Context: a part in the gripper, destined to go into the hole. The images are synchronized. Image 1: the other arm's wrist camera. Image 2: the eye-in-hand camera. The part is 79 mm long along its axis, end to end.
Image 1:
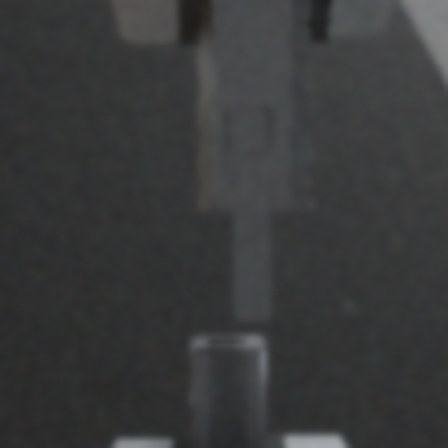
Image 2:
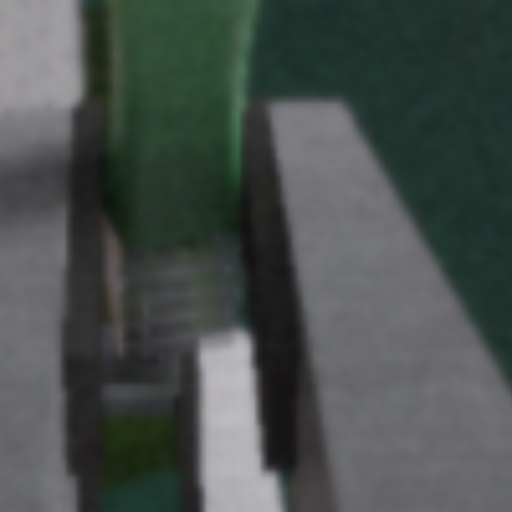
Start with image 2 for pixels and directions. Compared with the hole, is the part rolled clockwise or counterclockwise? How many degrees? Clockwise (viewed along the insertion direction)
Hard to tell from this view: probably between 2° counterclockwise and 32° counterclockwise. I'd look again from closer, or from another side.
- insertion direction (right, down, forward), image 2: [0.06, 0.27, 0.96]
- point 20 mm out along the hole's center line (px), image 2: x=134, y=312
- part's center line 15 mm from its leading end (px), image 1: x=252, y=172
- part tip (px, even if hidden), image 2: x=166, y=346
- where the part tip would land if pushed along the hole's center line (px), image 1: x=252, y=341

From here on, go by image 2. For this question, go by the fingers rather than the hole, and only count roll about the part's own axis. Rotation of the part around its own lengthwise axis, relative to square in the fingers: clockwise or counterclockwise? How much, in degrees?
Hard to tell from this view: somewhere between 1° clockwise and 29° counterclockwise. I'd look again from closer, or from another side.
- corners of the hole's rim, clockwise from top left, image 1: x=207, y=340, x=246, y=339, x=247, y=344, x=207, y=344
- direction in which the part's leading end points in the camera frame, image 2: [0.04, 0.44, 0.90]

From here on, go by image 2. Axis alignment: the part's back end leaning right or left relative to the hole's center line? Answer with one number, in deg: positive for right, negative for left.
+1

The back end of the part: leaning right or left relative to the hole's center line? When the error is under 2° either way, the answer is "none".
none
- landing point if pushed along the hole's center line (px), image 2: x=165, y=350
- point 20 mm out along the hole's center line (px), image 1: x=224, y=146

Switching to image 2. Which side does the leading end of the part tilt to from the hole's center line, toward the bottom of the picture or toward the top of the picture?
down

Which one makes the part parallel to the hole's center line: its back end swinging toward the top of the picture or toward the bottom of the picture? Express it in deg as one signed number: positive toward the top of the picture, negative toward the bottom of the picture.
-10
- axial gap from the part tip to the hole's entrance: 2.2 mm
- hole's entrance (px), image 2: x=137, y=351
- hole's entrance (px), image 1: x=227, y=342
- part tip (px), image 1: x=252, y=320

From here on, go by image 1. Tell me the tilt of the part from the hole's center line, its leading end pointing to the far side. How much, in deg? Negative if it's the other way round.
-10

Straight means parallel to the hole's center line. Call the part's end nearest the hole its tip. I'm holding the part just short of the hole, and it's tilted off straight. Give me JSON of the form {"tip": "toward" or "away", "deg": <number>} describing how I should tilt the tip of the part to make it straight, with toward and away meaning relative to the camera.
{"tip": "away", "deg": 10}
